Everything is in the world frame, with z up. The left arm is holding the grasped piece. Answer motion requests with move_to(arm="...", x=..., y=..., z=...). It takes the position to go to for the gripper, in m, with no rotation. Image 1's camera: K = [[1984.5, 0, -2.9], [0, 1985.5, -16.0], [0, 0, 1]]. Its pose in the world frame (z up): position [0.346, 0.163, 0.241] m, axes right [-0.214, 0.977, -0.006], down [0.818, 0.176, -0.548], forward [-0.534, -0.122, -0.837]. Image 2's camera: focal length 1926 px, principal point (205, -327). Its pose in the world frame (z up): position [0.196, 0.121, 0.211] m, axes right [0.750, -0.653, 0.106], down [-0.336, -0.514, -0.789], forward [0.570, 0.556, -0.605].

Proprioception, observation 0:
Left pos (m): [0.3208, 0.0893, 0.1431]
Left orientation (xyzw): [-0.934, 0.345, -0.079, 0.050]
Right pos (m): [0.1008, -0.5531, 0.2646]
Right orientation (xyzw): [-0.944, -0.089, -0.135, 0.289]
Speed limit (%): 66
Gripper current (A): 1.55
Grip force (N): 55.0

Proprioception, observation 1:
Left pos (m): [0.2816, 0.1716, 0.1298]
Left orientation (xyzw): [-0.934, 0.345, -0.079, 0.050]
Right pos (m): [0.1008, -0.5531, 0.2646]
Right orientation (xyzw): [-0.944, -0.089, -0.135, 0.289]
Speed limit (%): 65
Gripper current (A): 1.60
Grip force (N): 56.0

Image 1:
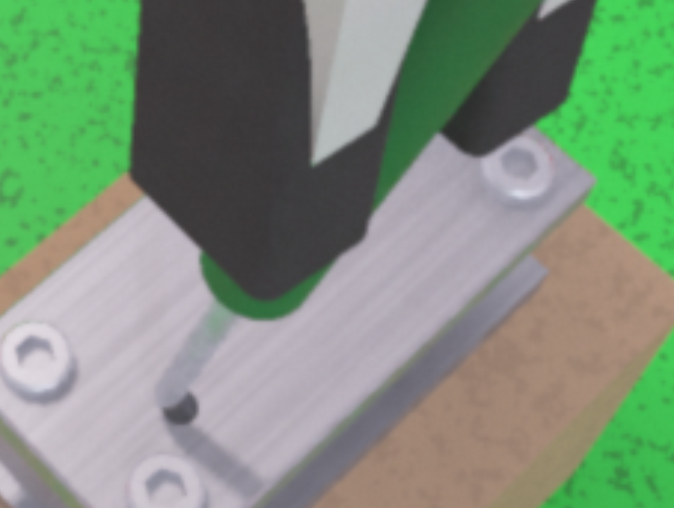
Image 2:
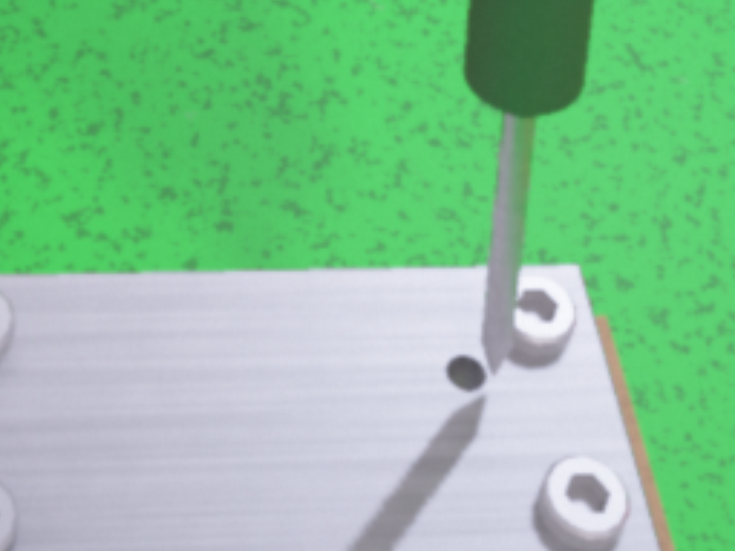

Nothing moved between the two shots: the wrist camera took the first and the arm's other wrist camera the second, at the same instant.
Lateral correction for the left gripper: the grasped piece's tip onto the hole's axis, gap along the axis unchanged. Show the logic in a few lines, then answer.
Now at [0.2816, 0.1716, 0.1298]
Move by [-0.0008, 0.0019, 0.0000]
x: 0.2816 - 0.0008 = 0.2808
y: 0.1716 + 0.0019 = 0.1735
z: 0.1298 + 0.0000 = 0.1298
Final answer: move_to(arm="left", x=0.2808, y=0.1735, z=0.1298)
